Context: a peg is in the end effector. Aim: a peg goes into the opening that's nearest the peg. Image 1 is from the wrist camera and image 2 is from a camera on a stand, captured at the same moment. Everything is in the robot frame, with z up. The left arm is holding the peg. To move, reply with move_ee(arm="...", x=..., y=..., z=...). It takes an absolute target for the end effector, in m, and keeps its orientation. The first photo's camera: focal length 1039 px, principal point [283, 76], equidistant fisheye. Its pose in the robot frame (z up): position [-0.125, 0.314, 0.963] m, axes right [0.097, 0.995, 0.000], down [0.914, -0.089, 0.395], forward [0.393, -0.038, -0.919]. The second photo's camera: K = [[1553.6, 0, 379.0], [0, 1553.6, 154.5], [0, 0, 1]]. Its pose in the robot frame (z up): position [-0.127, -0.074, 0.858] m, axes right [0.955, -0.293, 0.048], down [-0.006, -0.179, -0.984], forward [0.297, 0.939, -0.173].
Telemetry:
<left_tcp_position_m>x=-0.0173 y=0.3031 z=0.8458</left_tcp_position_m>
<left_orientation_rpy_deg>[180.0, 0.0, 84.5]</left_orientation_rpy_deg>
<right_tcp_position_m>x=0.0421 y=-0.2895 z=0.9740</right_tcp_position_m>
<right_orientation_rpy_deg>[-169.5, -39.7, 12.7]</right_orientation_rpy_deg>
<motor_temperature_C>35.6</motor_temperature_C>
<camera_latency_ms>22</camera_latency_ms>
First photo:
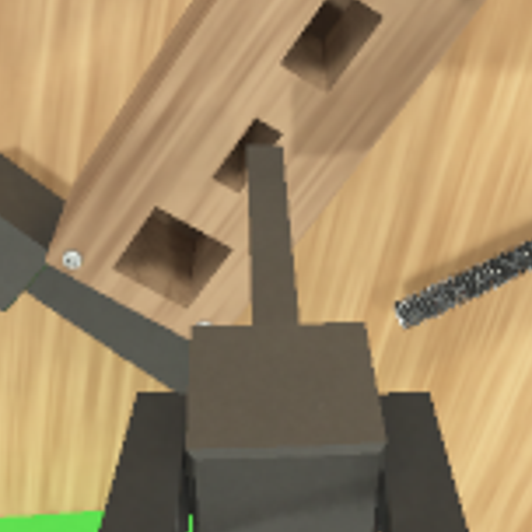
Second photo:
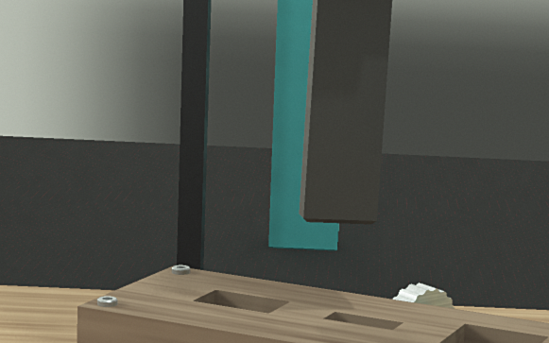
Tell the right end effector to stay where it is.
move_ee(arm="right", x=0.0421, y=-0.2895, z=0.9740)

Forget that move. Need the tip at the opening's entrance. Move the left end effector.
move_ee(arm="left", x=-0.0108, y=0.2978, z=0.8208)
